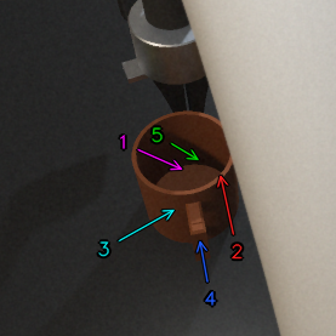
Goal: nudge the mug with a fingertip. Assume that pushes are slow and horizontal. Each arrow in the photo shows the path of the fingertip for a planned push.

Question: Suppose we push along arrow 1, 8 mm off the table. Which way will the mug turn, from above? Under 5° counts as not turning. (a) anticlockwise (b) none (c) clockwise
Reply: c
